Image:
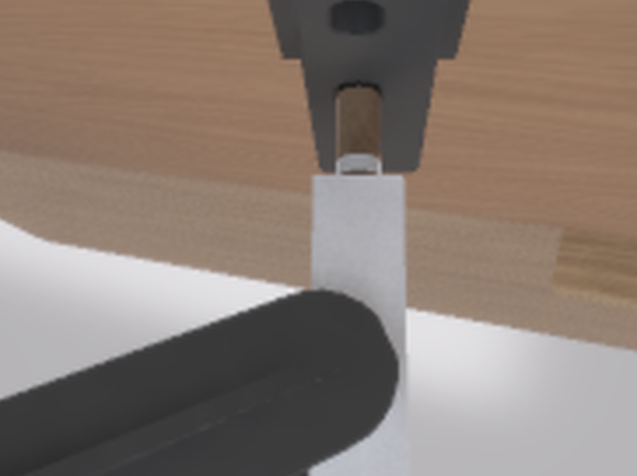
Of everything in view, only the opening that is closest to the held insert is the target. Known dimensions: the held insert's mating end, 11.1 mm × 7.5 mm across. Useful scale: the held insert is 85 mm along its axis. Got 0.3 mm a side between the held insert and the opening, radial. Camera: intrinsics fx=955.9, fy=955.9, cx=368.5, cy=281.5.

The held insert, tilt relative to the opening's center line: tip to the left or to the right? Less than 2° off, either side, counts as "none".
none

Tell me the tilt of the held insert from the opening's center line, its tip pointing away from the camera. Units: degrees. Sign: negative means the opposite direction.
+6

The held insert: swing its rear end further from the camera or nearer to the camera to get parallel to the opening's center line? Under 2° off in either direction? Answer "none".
Further

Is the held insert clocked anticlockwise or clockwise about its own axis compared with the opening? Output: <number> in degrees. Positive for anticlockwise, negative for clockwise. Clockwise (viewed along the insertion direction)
0

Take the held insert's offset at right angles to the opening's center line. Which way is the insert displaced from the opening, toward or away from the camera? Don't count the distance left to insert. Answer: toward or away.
toward

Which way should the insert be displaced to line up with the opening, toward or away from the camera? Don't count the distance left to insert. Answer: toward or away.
away

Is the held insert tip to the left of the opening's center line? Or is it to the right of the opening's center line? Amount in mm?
0.1 mm left

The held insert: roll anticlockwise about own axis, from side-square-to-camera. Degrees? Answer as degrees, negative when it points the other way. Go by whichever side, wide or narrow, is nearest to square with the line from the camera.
0
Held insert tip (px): [358, 101]
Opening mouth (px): [358, 95]
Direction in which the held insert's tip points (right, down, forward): [-0.01, -0.96, 0.29]
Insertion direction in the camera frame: [0.00, -0.98, 0.19]
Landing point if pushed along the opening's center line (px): [358, 89]
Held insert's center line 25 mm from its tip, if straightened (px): [358, 240]
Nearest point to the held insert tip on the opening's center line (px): [358, 106]
